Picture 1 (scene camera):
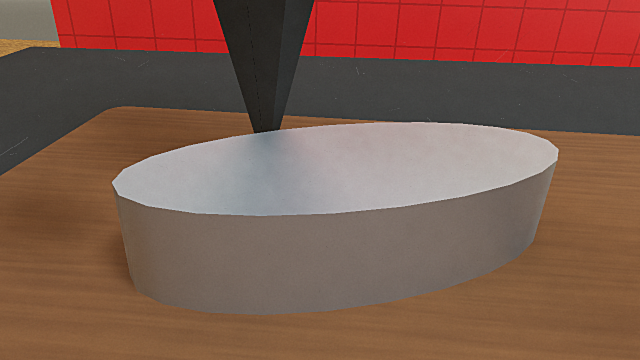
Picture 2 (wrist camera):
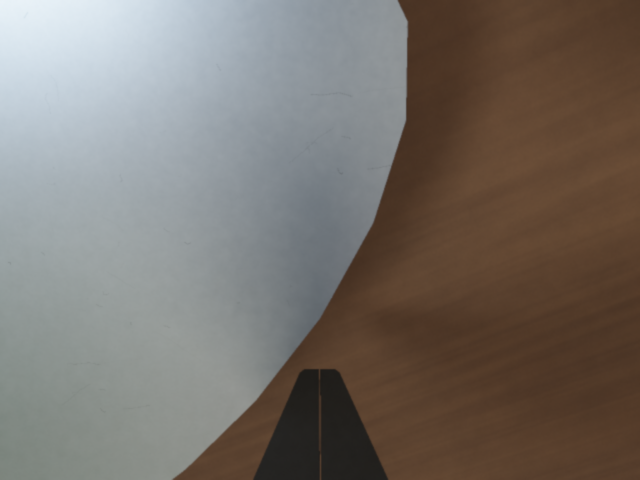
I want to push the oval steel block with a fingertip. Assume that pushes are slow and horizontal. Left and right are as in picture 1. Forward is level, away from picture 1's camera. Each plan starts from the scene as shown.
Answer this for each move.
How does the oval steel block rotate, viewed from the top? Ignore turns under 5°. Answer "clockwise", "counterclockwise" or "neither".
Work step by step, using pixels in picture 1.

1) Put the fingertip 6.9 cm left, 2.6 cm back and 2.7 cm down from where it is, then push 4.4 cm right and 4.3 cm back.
Center of mass: (356, 202)
Path: (125, 209) to (191, 264)
Looking along the push, its line passes 6.8 cm right of the center of mass.
Pushing on the right turns it counterclockwise.
Answer: counterclockwise

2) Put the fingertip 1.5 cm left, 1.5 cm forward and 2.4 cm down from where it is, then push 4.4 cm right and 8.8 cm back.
Center of mass: (356, 202)
Path: (244, 171) to (320, 268)
Looking along the push, its line passes 2.8 cm right of the center of mass.
Pushing on the right turns it counterclockwise.
Answer: counterclockwise

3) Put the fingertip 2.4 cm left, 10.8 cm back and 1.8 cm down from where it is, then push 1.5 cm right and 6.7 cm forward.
Center of mass: (356, 202)
Path: (163, 315) to (239, 213)
Looking along the push, its line passes 5.3 cm left of the center of mass.
Pushing on the left turns it clockwise.
Answer: clockwise

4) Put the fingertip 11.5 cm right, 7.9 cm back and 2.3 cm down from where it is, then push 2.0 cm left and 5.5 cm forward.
Center of mass: (356, 202)
Path: (532, 280) to (449, 209)
Looking along the push, its line passes 5.3 cm right of the center of mass.
Pushing on the right turns it counterclockwise.
Answer: counterclockwise

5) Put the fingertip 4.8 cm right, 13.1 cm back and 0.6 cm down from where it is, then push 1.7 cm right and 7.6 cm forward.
Center of mass: (356, 202)
Path: (389, 346) to (403, 209)
Looking along the push, its line passes 2.1 cm right of the center of mass.
Pushing on the right turns it counterclockwise.
Answer: counterclockwise
